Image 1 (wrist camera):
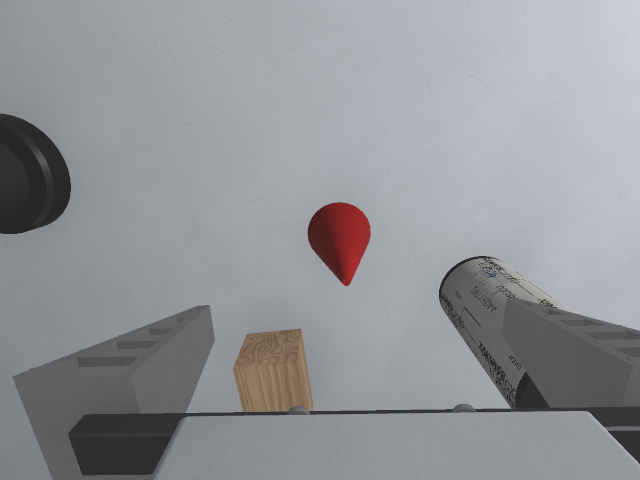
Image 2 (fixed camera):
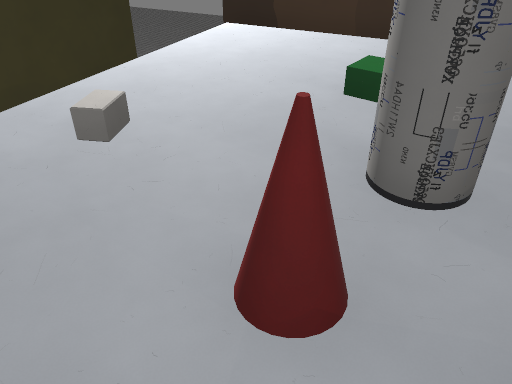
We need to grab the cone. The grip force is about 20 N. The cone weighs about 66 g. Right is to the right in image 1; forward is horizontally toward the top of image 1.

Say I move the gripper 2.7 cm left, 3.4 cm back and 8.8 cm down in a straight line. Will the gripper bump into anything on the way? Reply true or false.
false
